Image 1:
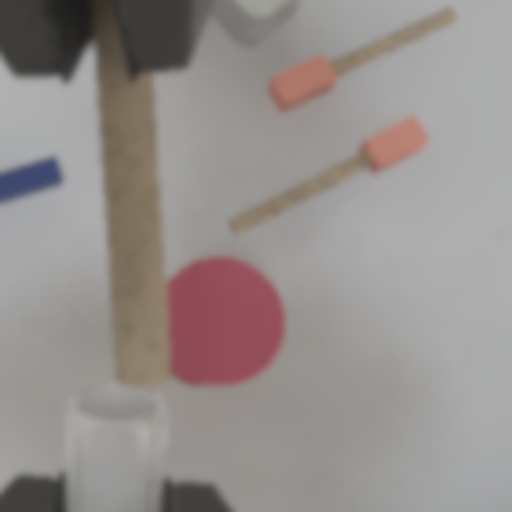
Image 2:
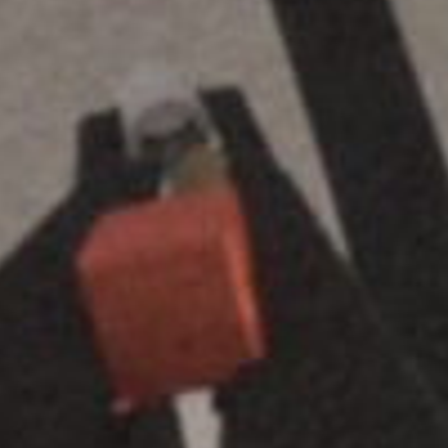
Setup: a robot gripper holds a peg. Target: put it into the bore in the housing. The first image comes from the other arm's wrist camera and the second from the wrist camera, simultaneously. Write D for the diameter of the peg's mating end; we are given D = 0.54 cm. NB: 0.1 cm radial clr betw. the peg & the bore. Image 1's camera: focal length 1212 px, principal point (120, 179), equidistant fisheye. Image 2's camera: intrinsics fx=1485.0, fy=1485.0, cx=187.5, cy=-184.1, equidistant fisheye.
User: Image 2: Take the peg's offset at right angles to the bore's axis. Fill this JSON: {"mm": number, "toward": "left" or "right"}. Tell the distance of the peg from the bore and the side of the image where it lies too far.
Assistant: {"mm": 3.0, "toward": "right"}

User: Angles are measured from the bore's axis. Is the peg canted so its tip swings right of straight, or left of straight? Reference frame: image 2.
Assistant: Right

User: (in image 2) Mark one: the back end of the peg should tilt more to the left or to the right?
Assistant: right

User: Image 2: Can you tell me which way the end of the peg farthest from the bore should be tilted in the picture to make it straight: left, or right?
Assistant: Right

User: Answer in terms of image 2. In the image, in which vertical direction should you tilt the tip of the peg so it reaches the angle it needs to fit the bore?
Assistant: Up

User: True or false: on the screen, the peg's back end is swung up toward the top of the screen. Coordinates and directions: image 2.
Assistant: True

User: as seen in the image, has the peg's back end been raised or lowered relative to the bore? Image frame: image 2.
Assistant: it's been raised.

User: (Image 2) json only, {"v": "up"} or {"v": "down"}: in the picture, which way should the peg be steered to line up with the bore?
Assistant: {"v": "up"}

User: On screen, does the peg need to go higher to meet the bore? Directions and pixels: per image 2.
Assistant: Yes

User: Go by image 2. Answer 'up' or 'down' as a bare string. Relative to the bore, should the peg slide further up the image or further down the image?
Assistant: up
